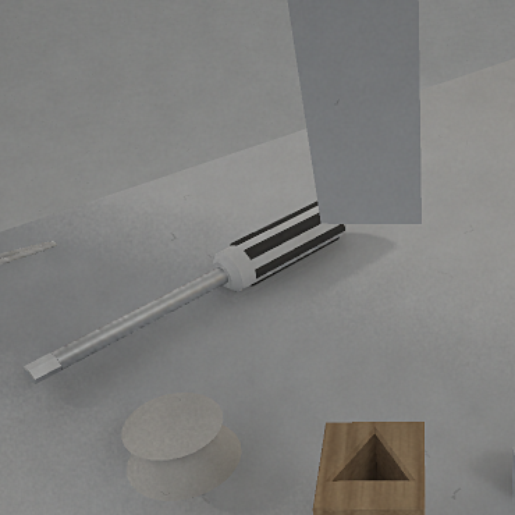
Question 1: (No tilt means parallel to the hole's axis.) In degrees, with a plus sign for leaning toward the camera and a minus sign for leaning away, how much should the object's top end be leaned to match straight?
-8°
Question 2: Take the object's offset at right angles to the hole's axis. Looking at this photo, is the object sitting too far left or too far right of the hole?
It's sitting too far right.
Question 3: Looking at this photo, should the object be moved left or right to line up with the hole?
It should be moved left.
